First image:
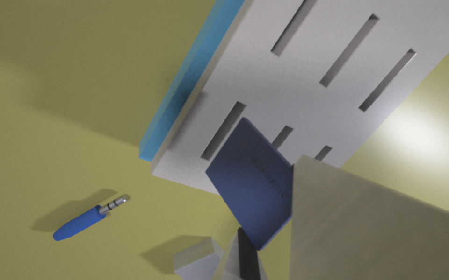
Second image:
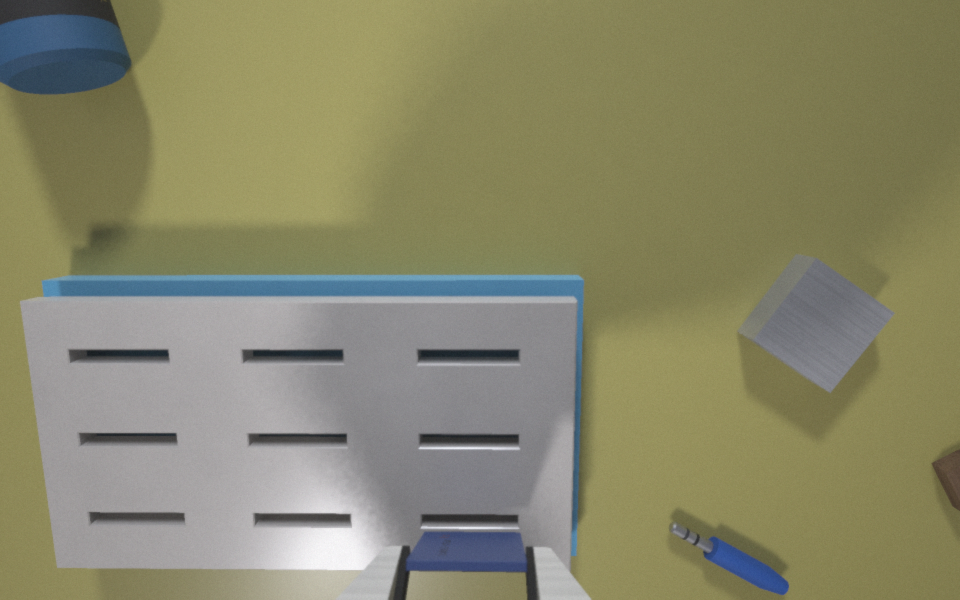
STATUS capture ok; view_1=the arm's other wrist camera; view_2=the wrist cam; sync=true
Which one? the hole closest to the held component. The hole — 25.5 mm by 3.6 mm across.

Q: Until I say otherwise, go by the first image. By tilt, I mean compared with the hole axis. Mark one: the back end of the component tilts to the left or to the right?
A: right
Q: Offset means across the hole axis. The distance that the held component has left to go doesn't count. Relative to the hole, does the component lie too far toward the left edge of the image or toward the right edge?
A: It lies too far toward the left edge.
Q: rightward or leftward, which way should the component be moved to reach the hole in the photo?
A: rightward
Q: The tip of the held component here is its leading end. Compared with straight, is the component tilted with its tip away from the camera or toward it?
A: It's tilted with its tip toward the camera.
